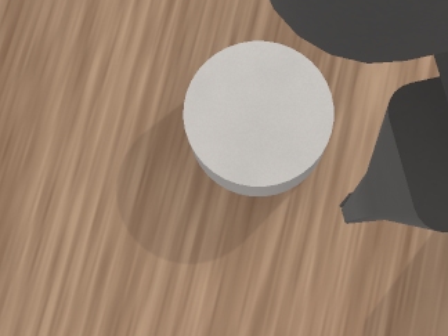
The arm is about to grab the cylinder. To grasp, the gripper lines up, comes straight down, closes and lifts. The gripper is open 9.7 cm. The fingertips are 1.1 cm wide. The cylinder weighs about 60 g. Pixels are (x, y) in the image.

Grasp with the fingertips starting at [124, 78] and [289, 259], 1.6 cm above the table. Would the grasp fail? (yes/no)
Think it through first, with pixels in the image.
Way in: clear.
The fingers overlap it by 1.0 cm from their tips.
They meet a corner or a slope.
That's too steep for friction to hold.
Answer: yes
